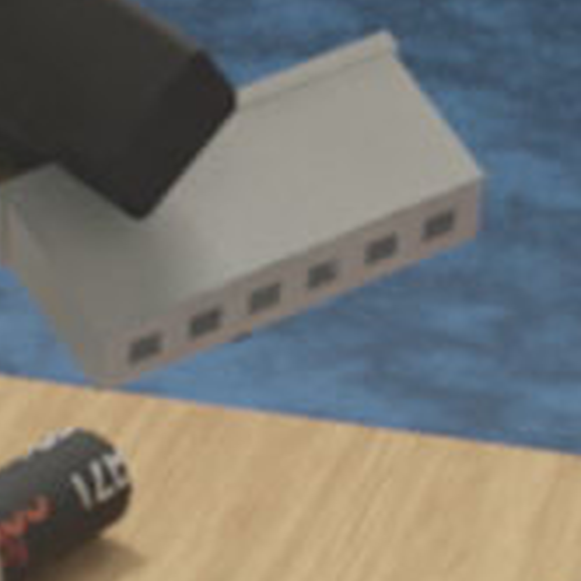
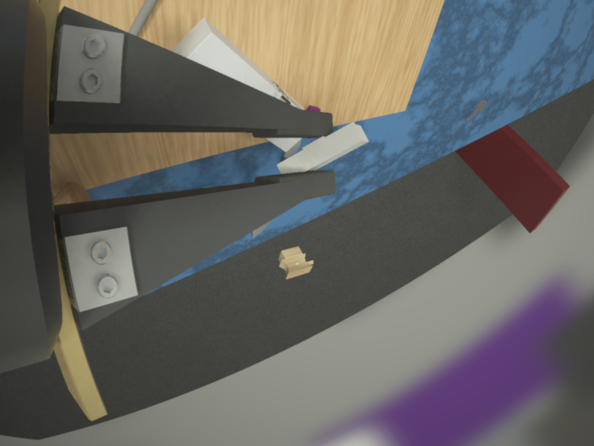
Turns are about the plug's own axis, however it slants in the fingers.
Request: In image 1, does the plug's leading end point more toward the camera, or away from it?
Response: toward
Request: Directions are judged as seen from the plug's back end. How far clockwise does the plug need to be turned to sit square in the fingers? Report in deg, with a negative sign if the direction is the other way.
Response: 25
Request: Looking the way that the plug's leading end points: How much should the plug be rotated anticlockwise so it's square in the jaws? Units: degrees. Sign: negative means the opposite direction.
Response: -25
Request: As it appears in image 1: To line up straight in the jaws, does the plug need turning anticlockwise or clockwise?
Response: anticlockwise
